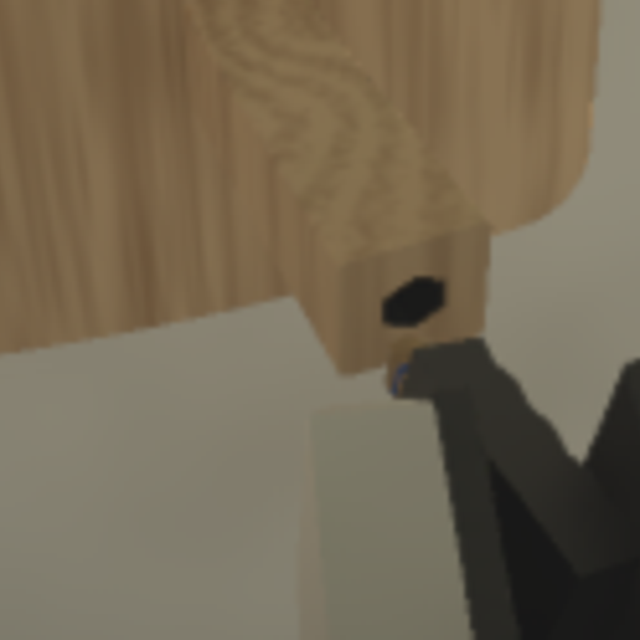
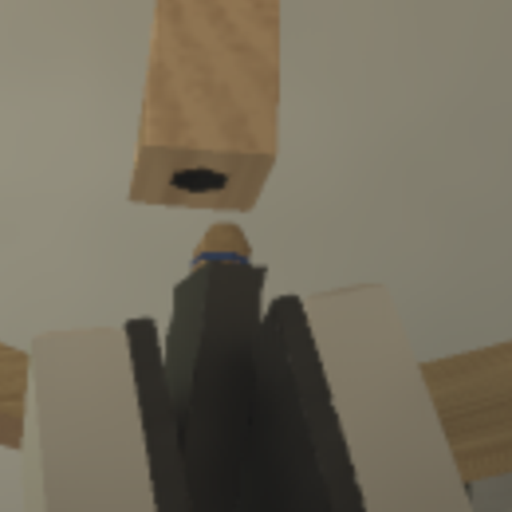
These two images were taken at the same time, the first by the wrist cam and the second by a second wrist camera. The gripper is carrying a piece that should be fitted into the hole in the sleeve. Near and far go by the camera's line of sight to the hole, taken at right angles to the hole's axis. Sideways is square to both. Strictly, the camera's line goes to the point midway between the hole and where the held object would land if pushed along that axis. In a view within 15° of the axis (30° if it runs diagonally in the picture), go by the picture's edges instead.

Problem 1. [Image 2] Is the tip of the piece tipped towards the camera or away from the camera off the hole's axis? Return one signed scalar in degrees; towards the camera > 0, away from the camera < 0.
+2
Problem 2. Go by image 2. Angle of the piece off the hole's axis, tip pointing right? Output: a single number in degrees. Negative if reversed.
0
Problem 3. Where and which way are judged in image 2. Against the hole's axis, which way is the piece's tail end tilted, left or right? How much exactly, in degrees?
0°
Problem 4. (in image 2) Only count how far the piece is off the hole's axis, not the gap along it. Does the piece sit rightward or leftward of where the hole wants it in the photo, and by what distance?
Rightward, 2.5 mm
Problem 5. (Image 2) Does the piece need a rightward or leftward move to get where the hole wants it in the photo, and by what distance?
Leftward, 2.5 mm
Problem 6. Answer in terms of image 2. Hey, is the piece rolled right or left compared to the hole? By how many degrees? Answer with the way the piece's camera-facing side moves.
Unclear from this view: somewhere between 5° left and 23° right. I'd look again from closer, or from another side.
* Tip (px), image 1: x=404, y=347
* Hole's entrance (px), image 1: x=414, y=302
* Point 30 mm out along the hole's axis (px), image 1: x=636, y=604
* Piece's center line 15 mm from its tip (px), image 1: x=506, y=491
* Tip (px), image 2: x=224, y=226
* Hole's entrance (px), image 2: x=199, y=180
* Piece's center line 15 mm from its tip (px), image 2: x=203, y=394
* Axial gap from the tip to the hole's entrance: 4.1 mm
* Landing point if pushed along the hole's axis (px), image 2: x=228, y=184
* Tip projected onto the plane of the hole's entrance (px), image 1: x=380, y=311
